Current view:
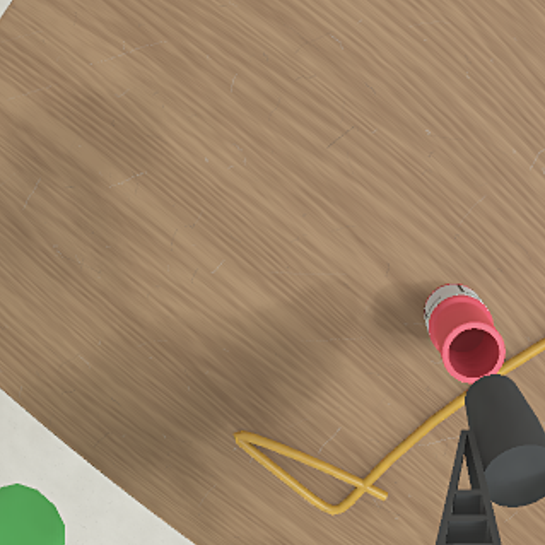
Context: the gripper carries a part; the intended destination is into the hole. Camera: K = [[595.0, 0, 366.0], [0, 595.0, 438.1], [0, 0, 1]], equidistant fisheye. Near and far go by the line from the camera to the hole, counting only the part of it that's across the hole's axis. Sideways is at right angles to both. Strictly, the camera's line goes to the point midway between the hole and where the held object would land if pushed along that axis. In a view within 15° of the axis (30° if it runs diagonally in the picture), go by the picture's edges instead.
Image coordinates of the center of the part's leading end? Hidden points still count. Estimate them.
(491, 397)

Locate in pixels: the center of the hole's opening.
(474, 353)

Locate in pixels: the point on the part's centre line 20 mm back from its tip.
(506, 435)

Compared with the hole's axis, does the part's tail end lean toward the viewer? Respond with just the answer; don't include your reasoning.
No

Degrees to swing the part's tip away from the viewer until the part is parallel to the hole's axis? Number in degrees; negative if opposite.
13

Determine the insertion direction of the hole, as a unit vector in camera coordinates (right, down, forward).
[0.03, -0.42, 0.91]

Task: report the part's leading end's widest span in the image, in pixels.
55

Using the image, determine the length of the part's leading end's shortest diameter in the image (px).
44

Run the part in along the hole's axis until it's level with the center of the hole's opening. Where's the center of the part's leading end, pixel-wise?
(465, 342)

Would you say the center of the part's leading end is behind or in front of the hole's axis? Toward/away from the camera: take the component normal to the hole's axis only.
In front

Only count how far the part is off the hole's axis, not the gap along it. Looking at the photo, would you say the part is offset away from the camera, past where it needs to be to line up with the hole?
No

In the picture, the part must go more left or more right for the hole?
More right

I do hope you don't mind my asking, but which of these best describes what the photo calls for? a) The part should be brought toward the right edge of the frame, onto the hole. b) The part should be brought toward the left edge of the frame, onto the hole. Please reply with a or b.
a

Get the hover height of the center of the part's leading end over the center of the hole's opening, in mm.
64.6

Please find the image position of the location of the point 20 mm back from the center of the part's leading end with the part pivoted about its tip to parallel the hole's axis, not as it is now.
(503, 422)

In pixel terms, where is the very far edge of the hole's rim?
(484, 375)
